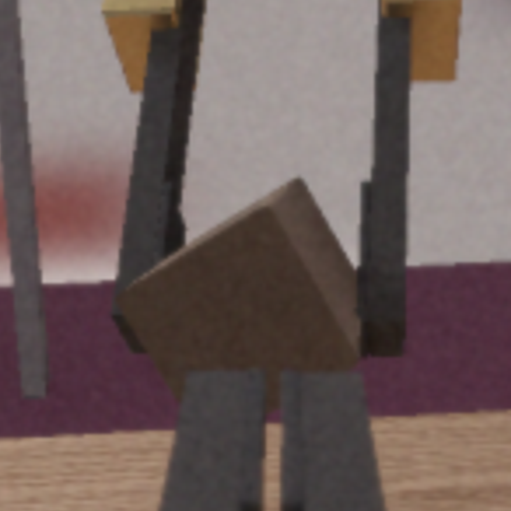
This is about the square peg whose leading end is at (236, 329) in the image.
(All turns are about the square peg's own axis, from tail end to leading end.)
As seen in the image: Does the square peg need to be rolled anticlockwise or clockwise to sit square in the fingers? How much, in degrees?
29.8° clockwise
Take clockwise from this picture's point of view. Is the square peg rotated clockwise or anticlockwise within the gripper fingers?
Anticlockwise
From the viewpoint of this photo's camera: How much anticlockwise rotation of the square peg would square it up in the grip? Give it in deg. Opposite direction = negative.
-29.8
